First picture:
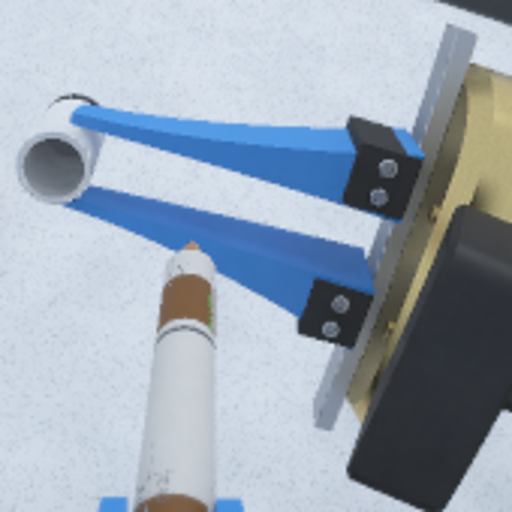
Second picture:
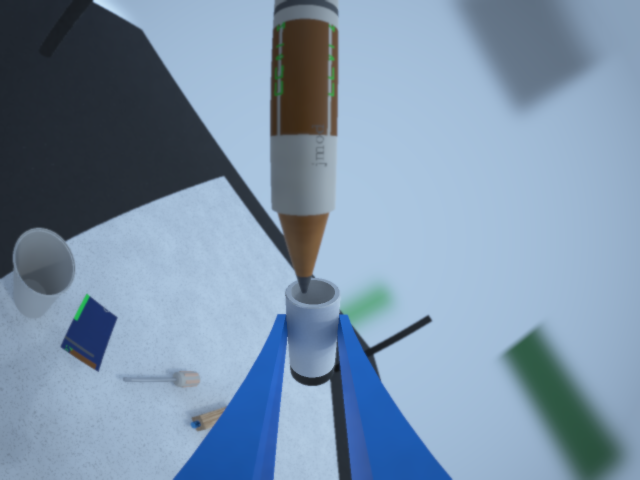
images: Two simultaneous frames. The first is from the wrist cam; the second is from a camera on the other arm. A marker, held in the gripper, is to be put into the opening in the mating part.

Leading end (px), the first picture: (192,242)
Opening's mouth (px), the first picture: (53,168)
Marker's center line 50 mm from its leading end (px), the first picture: (185,350)
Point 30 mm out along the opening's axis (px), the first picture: (34,207)
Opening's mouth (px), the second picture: (312,291)
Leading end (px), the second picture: (304,292)
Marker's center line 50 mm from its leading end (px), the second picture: (305,23)
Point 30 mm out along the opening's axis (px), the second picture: (314,213)
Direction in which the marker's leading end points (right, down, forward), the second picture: [-0.01, 0.94, 0.35]
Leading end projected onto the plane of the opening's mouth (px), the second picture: (305,371)
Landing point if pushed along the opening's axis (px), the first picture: (190,205)
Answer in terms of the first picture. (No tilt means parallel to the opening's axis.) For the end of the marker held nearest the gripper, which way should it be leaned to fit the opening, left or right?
right
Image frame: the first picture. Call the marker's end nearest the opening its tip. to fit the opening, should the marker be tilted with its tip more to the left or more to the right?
left
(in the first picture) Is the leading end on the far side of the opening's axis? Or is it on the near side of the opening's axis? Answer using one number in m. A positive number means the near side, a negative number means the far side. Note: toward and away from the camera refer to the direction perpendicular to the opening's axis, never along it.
-0.0023
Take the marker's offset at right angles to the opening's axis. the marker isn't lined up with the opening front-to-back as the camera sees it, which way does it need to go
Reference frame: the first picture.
forward, toward the camera
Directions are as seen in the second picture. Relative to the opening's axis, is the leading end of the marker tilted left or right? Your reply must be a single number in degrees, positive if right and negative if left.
1
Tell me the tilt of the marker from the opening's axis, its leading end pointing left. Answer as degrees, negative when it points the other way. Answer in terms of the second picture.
-1
